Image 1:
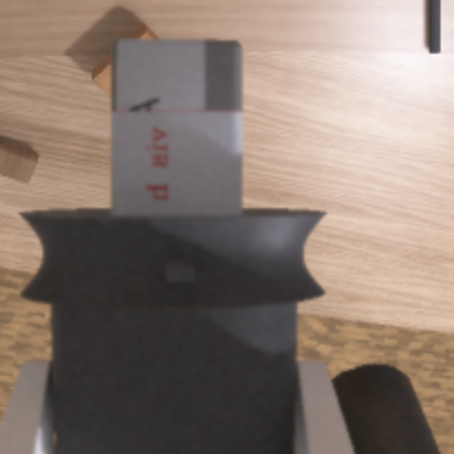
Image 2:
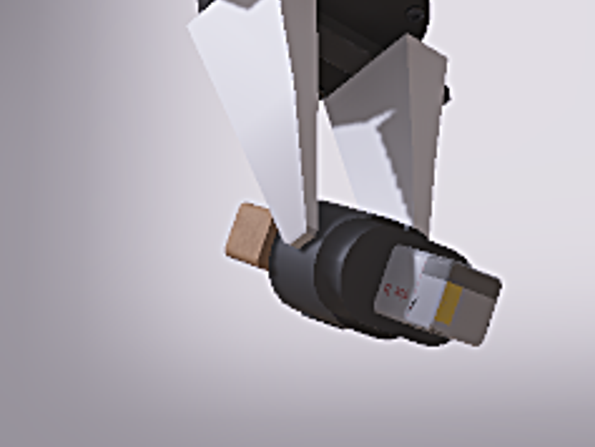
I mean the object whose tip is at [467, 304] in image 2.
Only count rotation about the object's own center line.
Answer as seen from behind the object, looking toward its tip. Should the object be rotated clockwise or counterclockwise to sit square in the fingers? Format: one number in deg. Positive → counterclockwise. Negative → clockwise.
5
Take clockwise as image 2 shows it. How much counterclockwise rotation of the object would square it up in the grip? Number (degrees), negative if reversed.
-5
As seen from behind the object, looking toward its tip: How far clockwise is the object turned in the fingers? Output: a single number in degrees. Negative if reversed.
5
